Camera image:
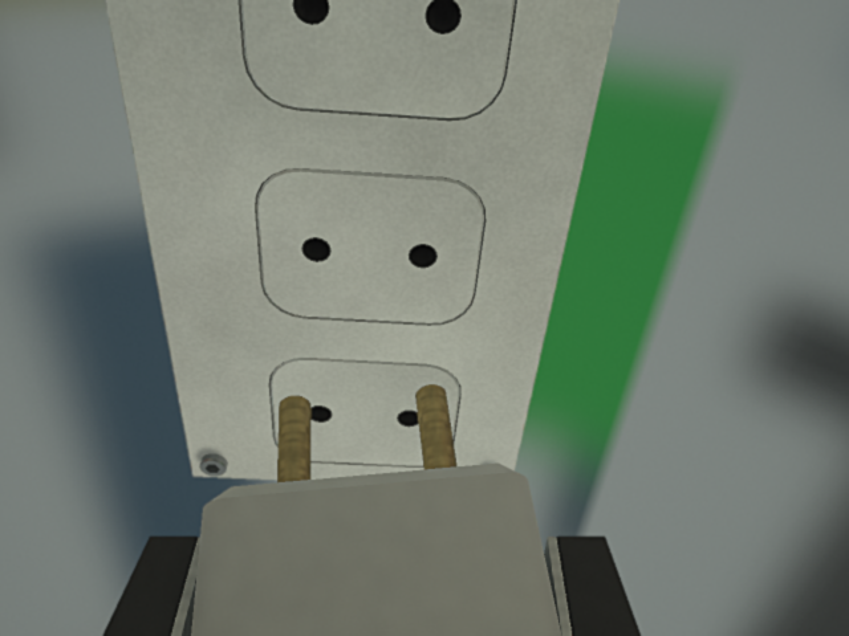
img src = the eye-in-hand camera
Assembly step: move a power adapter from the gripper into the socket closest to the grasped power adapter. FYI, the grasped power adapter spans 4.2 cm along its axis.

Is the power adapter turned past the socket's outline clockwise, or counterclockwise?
counterclockwise
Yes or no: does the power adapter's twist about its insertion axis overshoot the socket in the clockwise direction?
No
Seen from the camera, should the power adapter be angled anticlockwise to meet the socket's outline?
No
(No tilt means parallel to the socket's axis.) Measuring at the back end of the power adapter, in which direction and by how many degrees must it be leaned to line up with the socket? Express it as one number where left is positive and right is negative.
+7.3°
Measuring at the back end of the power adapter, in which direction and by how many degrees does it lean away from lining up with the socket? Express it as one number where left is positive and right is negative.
-7.3°
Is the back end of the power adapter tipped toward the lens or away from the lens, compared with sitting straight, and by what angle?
Away from the lens, 10.2°
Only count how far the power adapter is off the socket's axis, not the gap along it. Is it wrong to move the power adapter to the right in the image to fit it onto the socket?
Yes
